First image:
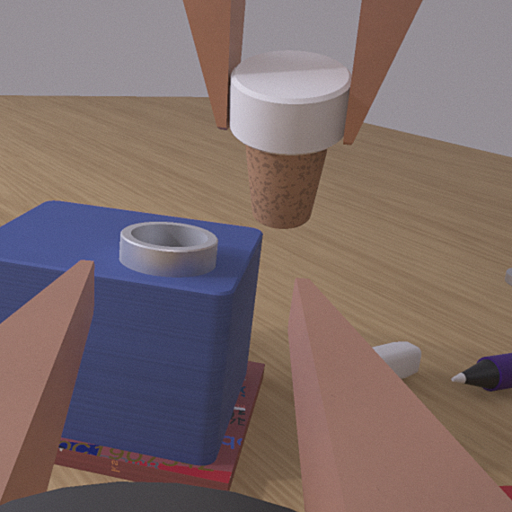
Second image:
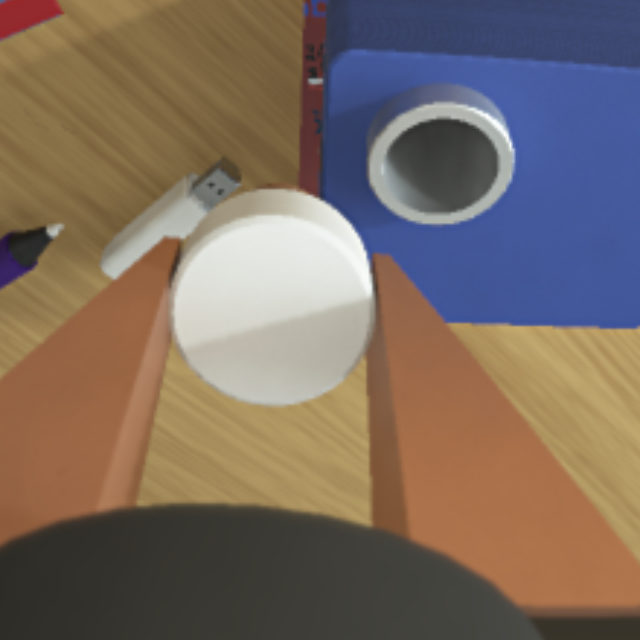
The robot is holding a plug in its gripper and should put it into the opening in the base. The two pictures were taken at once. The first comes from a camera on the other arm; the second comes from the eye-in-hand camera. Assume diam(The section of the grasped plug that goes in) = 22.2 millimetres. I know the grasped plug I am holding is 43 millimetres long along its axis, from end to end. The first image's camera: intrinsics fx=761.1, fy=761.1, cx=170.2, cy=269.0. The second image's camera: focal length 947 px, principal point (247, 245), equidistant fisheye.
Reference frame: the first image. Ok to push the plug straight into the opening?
Not yet. Tilt the plug's rear end 4.0° right and 19.9° away from the camera, pivoting on its tip. Shift the plug 32.0 mm left and 4.1 mm towards the camera. Then guide it straight in.
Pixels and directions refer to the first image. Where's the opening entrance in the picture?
(169, 235)
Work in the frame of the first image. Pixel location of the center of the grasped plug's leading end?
(281, 212)
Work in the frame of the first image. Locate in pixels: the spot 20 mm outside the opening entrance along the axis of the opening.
(174, 168)
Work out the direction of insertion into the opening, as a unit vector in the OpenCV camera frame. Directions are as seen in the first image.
[-0.07, 0.94, 0.33]
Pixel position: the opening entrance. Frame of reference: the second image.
(441, 168)
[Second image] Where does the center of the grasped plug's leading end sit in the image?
(278, 225)
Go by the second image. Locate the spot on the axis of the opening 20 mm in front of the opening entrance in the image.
(450, 232)
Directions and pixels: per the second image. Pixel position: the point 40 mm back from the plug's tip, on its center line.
(271, 308)
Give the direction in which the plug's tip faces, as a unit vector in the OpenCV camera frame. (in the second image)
[0.06, -0.33, 0.94]
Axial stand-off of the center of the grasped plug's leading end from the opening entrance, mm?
9.2 mm
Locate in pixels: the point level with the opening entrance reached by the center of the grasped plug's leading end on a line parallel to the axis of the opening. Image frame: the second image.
(280, 197)
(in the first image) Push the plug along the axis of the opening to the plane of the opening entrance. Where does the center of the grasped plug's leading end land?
(277, 241)
